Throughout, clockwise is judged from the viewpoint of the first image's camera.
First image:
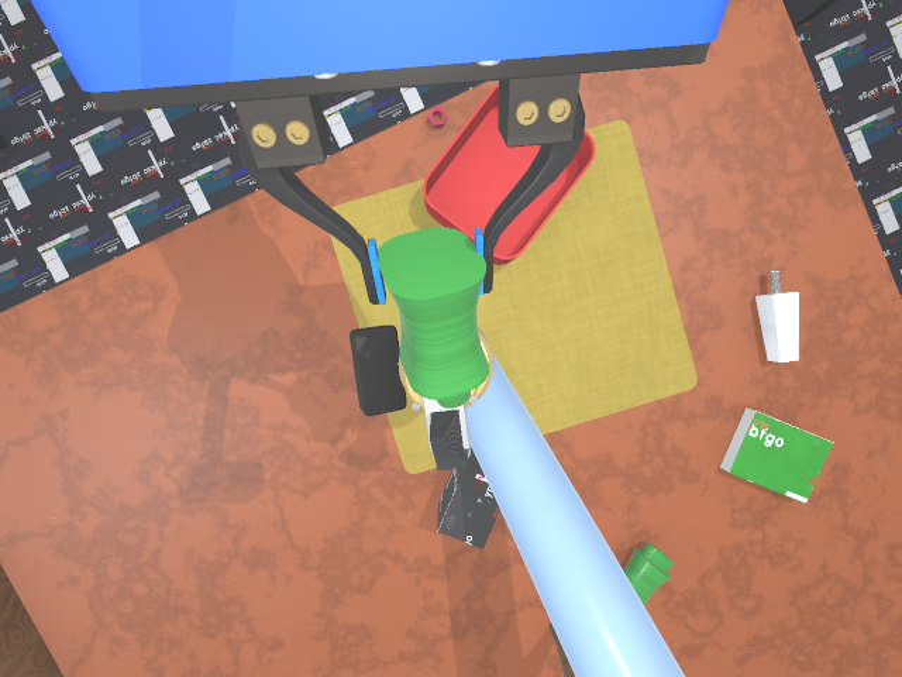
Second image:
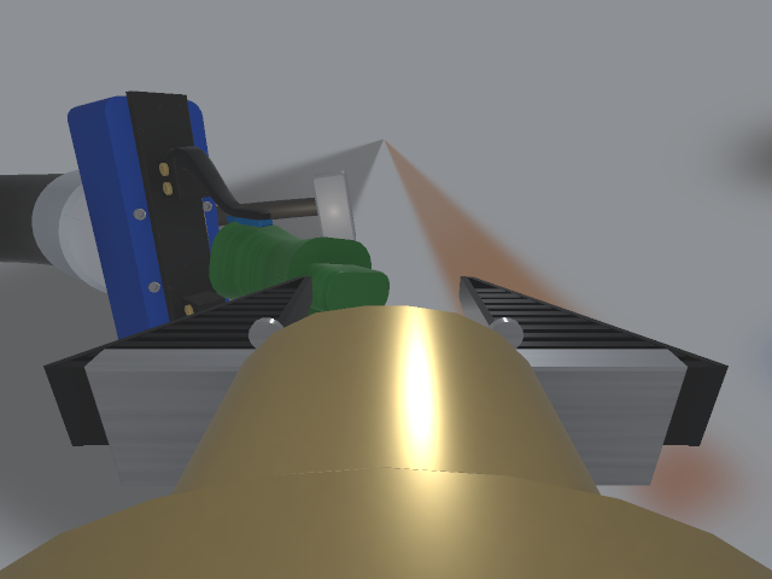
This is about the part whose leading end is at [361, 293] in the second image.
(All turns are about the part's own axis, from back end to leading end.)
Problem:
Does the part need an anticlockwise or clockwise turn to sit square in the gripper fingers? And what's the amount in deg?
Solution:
clockwise, 14 degrees

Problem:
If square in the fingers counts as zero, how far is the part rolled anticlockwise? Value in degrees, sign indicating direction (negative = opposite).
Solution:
14
